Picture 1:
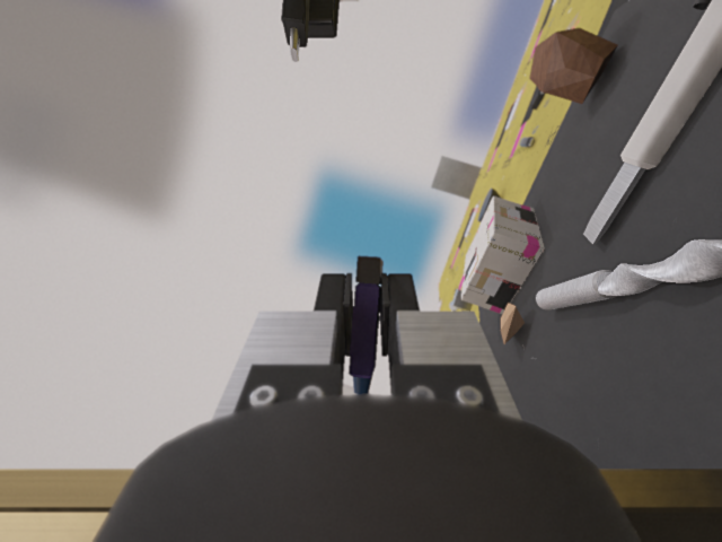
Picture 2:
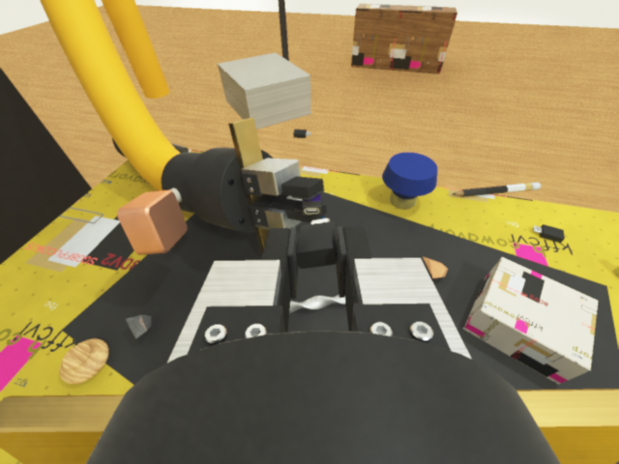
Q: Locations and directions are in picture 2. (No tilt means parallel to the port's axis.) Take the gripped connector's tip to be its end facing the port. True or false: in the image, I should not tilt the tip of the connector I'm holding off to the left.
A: False
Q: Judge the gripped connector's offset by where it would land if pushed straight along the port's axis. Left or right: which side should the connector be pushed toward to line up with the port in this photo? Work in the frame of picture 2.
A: left
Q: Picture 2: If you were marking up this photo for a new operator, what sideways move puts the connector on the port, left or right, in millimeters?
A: Left, 4.5 mm
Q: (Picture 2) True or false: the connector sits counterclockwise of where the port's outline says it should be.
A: True.
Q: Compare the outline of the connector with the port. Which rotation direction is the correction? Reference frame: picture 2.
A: Clockwise
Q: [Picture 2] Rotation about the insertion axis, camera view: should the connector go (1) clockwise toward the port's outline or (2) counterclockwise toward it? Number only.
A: 1
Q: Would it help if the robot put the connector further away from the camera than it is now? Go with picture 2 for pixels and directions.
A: Yes
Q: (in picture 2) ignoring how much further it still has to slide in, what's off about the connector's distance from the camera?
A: it's too close
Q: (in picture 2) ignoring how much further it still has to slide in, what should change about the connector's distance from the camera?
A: make it farther
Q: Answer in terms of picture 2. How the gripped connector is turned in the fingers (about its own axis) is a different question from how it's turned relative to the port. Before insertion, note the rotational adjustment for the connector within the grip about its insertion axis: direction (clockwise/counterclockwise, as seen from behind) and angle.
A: Clockwise, 12°
